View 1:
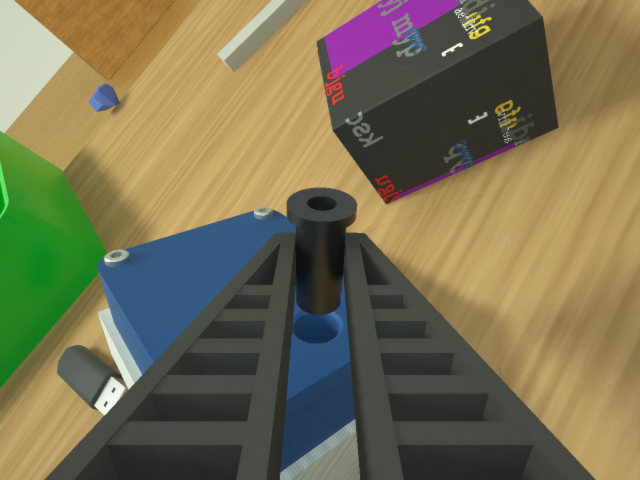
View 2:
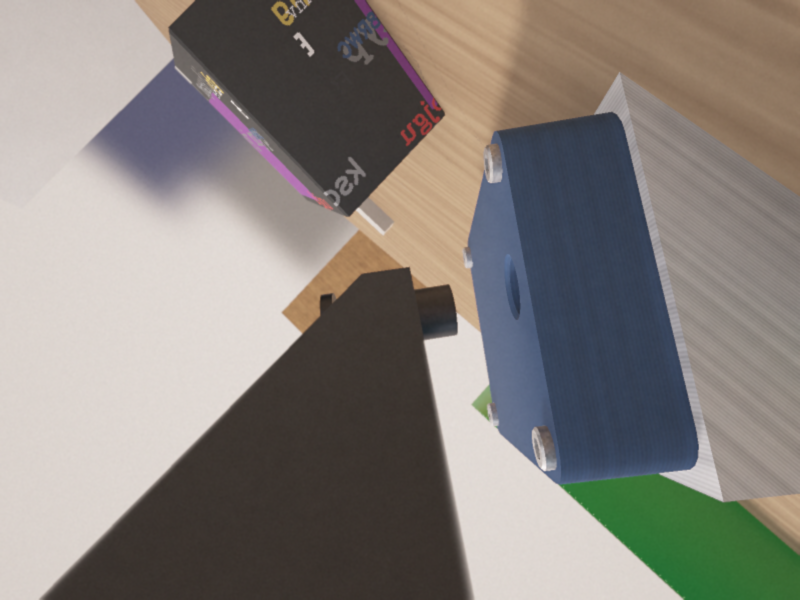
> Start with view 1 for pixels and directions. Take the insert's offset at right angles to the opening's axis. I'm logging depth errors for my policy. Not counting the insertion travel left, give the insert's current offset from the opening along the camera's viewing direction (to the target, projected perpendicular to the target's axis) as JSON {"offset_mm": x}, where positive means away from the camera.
{"offset_mm": -5.9}

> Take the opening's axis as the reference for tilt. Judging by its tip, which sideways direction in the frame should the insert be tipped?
Right

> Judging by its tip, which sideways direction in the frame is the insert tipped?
Left

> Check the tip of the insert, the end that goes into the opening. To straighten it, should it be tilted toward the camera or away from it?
Toward the camera

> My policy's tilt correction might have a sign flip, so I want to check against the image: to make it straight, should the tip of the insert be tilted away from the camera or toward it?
The tip should be tilted toward the camera.

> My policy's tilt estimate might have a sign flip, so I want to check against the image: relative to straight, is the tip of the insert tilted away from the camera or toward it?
The tip is tilted away from the camera.
